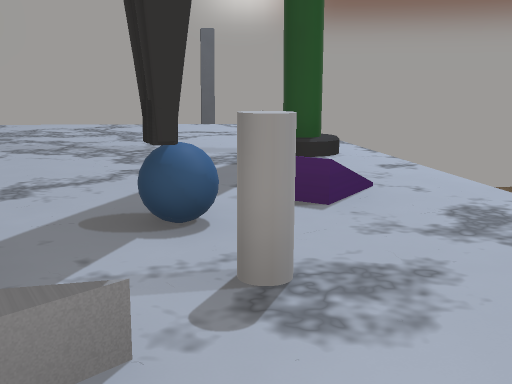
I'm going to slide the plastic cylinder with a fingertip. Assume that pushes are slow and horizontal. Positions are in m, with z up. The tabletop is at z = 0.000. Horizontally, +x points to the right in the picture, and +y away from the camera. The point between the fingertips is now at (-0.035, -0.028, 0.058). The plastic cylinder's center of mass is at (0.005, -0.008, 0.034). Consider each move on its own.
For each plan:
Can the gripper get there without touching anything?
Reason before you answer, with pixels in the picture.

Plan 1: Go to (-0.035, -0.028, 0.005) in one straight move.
Path of the gripper's tip: (160, 143) to (163, 280)
Height above the table: 0.058 m to 0.005 m
Nothing is in the way.
Answer: Yes.

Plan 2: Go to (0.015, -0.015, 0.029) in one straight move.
Path of the gripper's tip: (160, 143) to (292, 213)
Height above the table: 0.058 m to 0.029 m
After 0.031 m, a finger hits the plastic cylinder at (239, 112).
Answer: No.

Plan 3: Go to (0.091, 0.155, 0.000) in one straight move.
Path of the gripper's tip: (160, 143) to (383, 200)
Height above the table: 0.058 m to 0.000 m
After 0.034 m, a finger hits the plastic cylinder at (238, 111).
Answer: No.
